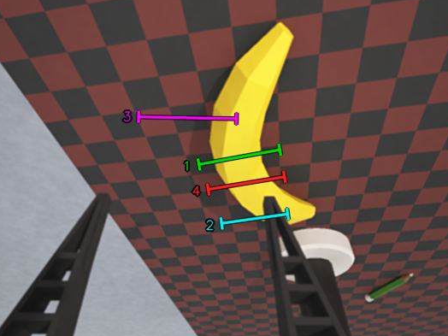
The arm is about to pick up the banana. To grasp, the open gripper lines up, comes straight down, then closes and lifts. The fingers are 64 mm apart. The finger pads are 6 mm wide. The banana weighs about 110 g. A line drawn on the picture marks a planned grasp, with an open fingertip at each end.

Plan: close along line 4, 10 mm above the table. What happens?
It's held firmly, and lifts cleanly.
